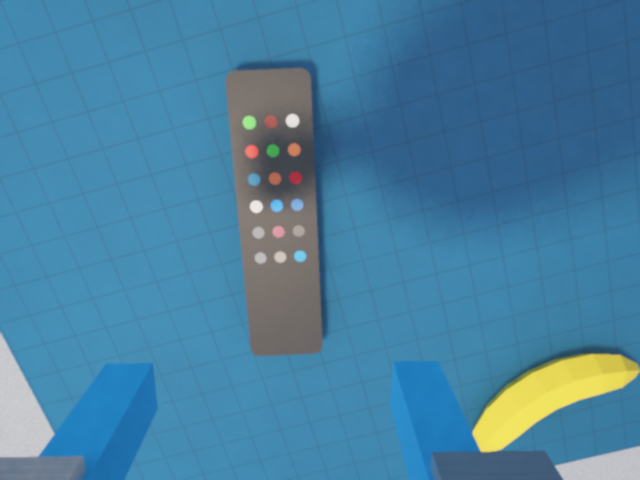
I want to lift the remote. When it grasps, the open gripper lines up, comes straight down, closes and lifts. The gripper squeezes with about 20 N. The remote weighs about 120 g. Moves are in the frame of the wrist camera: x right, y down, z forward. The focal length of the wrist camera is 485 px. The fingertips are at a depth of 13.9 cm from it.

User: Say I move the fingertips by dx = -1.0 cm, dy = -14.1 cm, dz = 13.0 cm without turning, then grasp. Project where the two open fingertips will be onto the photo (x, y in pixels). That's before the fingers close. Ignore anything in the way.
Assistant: (217, 60) and (338, 60)

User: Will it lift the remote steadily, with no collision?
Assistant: No

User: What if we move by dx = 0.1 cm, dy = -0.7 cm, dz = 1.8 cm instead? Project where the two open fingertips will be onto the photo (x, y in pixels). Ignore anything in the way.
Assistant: (179, 346) and (387, 345)

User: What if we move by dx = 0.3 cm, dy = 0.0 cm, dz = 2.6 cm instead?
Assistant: (192, 360) and (389, 359)

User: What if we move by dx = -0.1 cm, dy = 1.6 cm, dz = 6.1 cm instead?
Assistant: (205, 378) and (367, 377)
